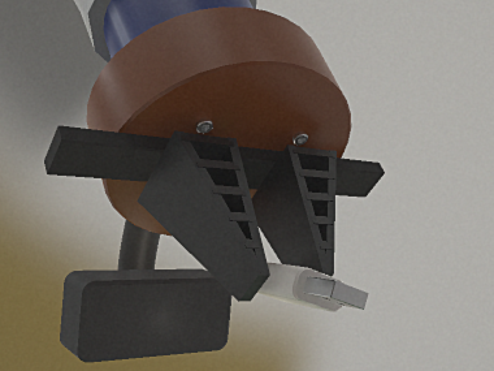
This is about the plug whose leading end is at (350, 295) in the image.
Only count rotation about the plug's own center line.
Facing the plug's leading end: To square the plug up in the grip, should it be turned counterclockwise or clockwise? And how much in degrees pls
counterclockwise, 18°
